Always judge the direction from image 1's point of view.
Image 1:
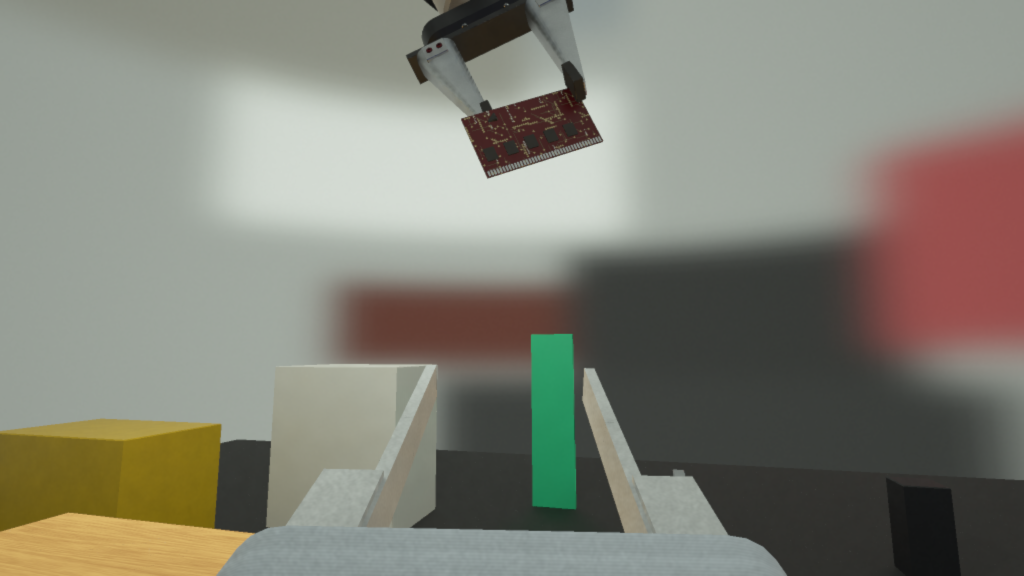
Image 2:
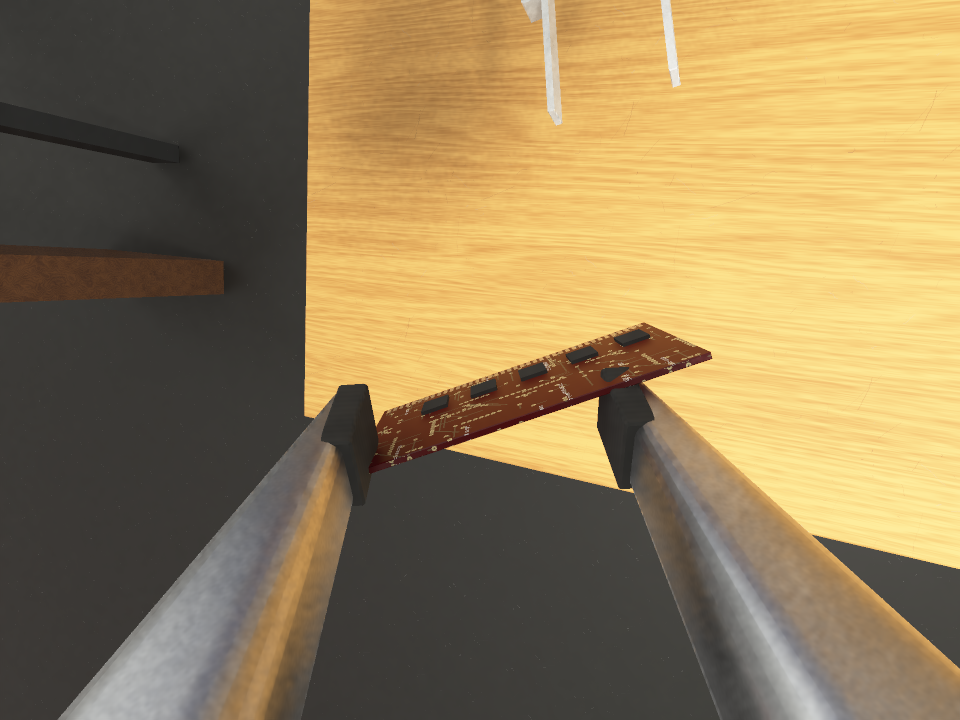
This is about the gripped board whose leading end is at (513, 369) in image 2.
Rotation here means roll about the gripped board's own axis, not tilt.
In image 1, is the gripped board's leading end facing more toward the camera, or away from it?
Toward

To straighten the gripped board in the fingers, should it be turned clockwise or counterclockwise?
Counterclockwise

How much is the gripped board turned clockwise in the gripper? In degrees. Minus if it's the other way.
16
